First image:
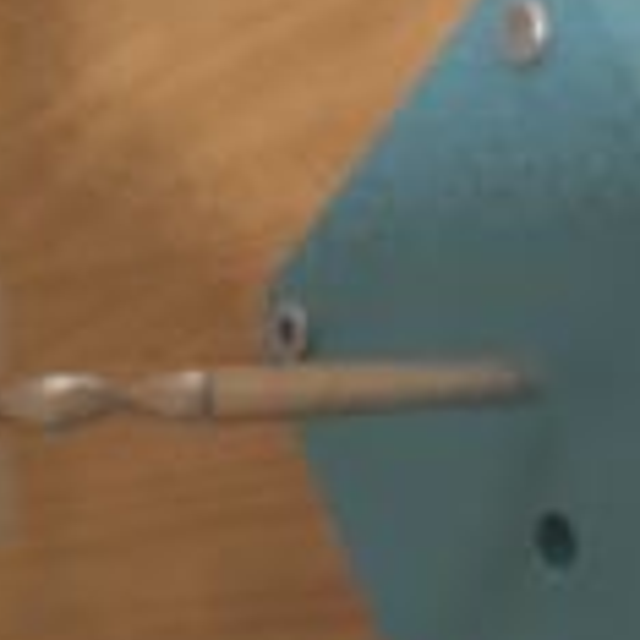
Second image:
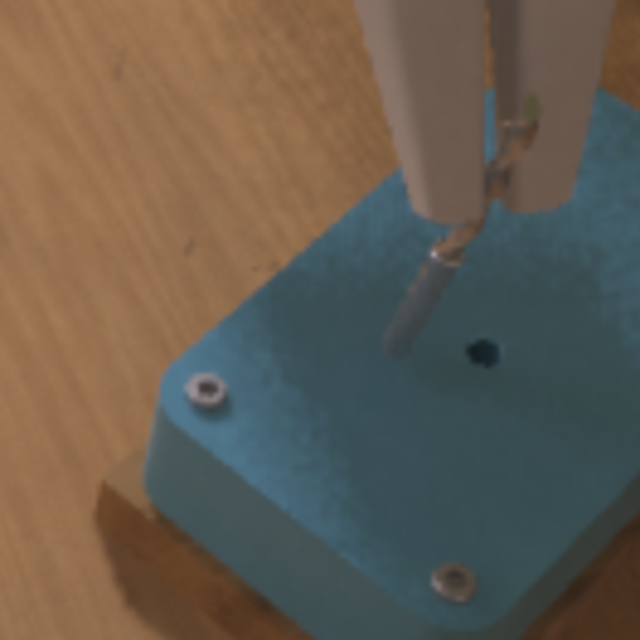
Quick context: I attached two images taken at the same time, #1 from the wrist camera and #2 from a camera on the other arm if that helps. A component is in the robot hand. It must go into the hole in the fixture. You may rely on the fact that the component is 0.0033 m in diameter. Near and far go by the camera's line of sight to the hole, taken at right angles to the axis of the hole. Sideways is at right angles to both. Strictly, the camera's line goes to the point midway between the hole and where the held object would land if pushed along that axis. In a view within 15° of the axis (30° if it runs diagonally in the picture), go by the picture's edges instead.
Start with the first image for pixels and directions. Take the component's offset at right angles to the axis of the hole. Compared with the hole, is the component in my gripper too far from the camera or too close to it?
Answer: It's too close to the camera.

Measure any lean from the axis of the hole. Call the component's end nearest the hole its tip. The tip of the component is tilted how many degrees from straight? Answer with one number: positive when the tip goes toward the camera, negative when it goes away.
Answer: +10°

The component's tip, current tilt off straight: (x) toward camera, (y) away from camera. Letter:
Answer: x

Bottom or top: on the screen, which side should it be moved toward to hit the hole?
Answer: bottom

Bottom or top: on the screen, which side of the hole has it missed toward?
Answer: top

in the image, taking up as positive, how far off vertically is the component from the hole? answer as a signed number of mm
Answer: +10.6 mm
